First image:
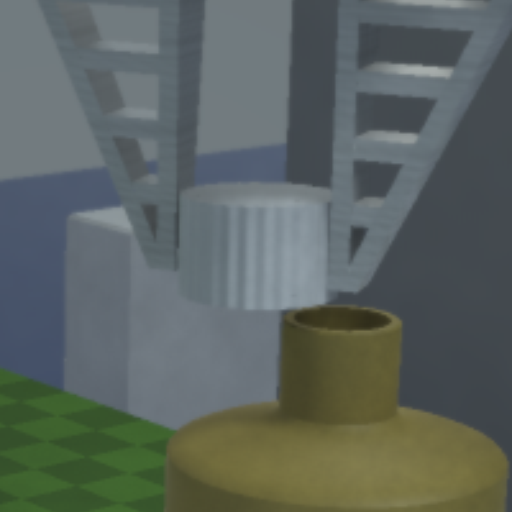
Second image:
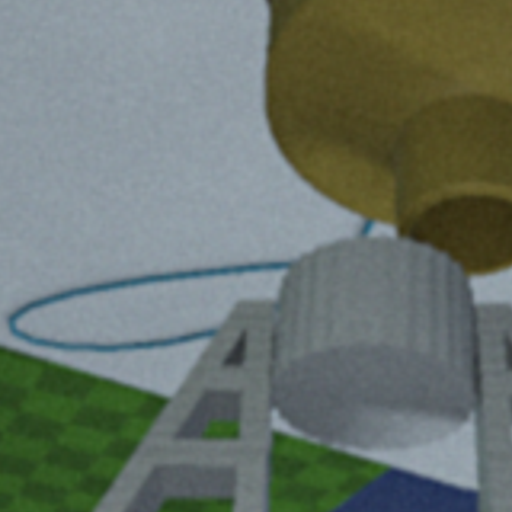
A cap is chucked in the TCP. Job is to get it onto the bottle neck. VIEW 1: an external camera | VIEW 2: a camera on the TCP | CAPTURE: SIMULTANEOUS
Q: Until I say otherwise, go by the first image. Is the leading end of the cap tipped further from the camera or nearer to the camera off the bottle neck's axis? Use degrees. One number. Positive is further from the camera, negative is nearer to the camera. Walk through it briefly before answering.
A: If it were straight, the cap would be seen about 77° from end-on
It's seen about 79° from end-on
Its rear end leans 79 - 77 = 2° further from the camera, so its leading end points nearer to the camera
=> -2
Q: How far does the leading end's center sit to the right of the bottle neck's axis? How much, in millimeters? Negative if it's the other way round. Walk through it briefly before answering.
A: Leading end at (258, 293), bottle neck at (342, 318)
Gap along the axis ≈ 4.7 mm
Pushed straight on, it lands at (257, 321)
Its miss has a component of 85.1 px to the left
Scale that way ≈ 6.15 px/mm
Offset = 85.1 / 6.15 = 13.8 mm
=> -13.8
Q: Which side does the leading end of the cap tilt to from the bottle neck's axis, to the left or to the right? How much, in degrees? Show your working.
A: Leading end at (258, 293)
10 mm back along its center line: (259, 232)
If it were straight, that would be at (260, 233)
The difference has a component of 1.0 px to the left
At about 6.22 px/mm, that's 1.0 / 6.22 = 0.2 mm
Its rear end leans asin(0.2 / 10) = 1° that way, so its leading end points to the right
=> Right, 1 degree
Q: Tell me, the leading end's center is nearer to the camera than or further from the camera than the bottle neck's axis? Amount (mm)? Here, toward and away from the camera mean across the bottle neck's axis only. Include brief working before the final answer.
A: The first image: leading end at (258, 293), bottle neck at (342, 318)
The second image: leading end at (375, 297), bottle neck at (471, 234)
Let g be the gap along the axis, d the offset away from the first image's camera, and s the offset to the right in the first image
s ≈ -13.8 mm
In the first image it looks 3.5 mm out along the axis: 0.97 g + 0.24 d = 3.5
In the second image it looks 7.4 mm out along the axis: 0.79 g - 0.61 d - 0.1 s = 7.4
Solving: g = 4.6 mm, d = -3.9 mm
=> Nearer, 3.9 mm
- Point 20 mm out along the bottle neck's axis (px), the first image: (348, 198)
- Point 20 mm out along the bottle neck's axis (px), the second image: (478, 366)
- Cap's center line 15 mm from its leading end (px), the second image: (372, 393)
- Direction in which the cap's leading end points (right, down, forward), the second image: [0.05, -0.83, 0.56]
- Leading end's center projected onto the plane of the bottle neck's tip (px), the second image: (376, 269)
